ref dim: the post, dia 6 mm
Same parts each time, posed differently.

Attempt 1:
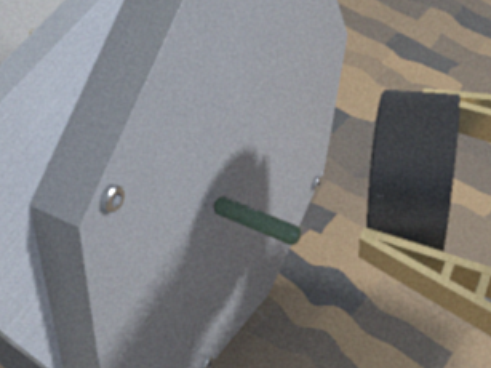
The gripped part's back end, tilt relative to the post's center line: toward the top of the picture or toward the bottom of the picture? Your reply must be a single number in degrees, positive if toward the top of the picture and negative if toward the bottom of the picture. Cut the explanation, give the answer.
16
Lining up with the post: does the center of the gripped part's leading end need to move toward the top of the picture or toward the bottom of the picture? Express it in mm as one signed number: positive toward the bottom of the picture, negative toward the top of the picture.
25
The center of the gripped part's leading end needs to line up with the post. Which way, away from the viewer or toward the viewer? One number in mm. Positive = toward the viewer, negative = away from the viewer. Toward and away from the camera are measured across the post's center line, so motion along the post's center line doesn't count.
-4
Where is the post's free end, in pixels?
(298, 237)
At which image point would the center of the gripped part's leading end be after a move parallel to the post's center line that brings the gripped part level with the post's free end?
(326, 154)

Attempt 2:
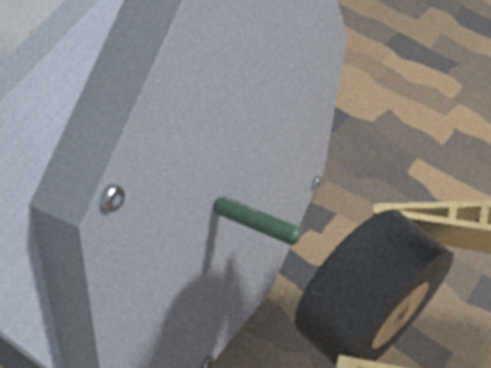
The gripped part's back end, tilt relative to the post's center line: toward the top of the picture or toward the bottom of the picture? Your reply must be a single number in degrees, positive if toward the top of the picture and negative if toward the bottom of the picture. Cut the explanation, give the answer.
-17
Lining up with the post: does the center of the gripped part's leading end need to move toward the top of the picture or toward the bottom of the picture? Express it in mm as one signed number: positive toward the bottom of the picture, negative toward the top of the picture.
-3
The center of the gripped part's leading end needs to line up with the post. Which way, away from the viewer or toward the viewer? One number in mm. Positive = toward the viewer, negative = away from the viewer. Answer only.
1
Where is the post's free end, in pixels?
(298, 237)
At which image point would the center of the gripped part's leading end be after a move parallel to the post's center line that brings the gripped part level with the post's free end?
(295, 248)

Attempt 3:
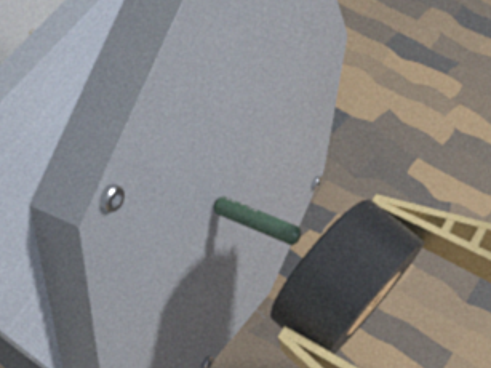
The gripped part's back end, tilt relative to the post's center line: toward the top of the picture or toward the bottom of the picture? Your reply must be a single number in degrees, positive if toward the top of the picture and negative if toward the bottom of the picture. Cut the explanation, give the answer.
-17
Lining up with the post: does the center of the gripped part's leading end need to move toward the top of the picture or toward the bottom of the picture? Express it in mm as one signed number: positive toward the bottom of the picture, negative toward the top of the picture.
-3
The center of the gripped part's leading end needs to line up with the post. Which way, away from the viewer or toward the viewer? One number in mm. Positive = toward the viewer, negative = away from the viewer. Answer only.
1
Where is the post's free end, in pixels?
(298, 237)
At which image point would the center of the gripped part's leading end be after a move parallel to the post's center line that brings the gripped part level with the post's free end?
(294, 248)
